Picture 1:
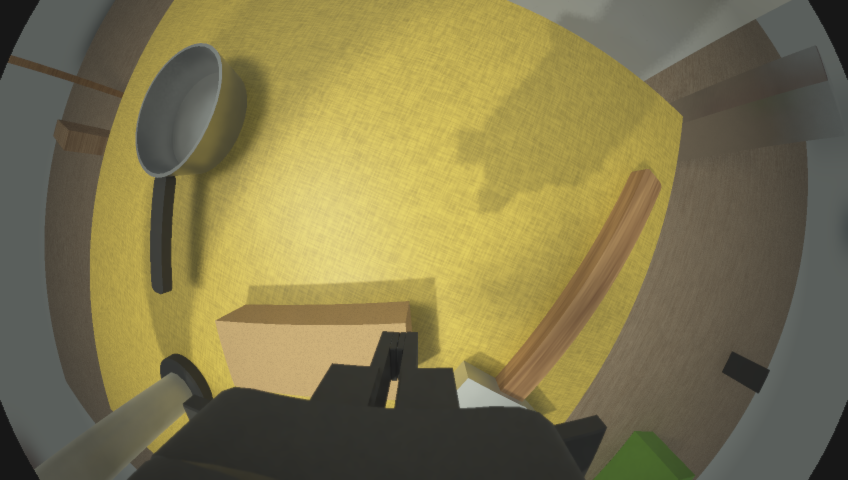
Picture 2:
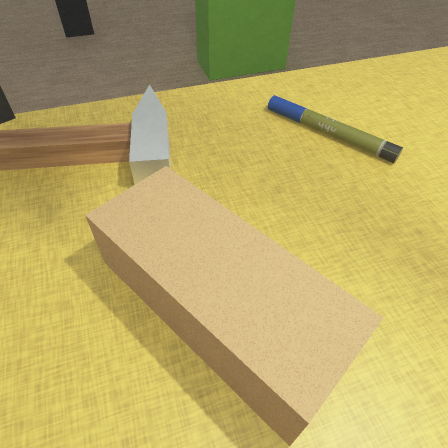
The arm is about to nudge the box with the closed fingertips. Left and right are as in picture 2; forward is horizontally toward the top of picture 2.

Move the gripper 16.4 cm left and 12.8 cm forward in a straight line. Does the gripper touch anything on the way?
No
